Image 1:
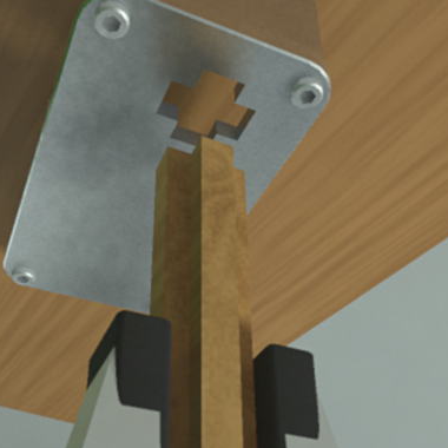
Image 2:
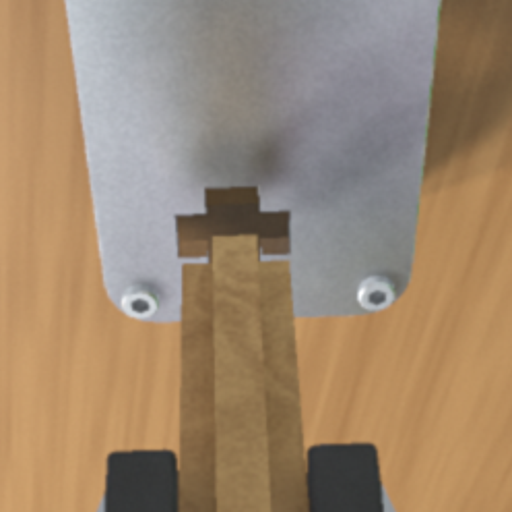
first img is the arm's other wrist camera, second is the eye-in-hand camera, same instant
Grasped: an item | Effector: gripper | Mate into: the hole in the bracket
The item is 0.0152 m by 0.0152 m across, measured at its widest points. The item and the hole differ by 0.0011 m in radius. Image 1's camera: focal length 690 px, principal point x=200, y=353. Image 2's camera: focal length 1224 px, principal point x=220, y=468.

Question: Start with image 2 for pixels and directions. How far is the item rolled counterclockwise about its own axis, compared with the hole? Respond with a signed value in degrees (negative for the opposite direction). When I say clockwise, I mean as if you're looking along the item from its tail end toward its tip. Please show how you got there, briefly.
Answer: Across its tip, its midline runs from x=186, y=277 to x=285, y=274
Matched to the hole, that would run from x=186, y=277 to x=285, y=274
So it's rolled about 0°
Answer: 0

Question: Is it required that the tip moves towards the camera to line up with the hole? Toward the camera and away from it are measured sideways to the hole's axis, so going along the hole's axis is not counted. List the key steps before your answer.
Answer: Image 2: tip at x=236, y=276, hole at x=233, y=234
Image 1: tip at x=200, y=167, hole at x=205, y=112
Let g be the gap along the axis, d the offset away from image 2's camera, and s the offset to the right in image 2
s ≈ 0.2 mm
In image 2 it looks 5.8 mm out along the axis: 0.62 g + 0.79 d = 5.8
In image 1 it looks 9.6 mm out along the axis: 0.66 g - 0.69 d - 0.31 s = 9.6
Solving: g = 12.3 mm, d = -2.3 mm
Answer: No
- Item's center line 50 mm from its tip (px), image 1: x=200, y=415
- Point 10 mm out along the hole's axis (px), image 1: x=206, y=150
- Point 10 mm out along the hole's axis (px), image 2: x=234, y=278
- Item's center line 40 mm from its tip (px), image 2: x=243, y=491
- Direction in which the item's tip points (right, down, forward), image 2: [-0.01, -0.75, 0.66]
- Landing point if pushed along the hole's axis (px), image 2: x=234, y=222
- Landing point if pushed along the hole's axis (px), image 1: x=200, y=120

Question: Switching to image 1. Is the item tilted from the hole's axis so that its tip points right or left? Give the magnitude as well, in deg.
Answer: 0°
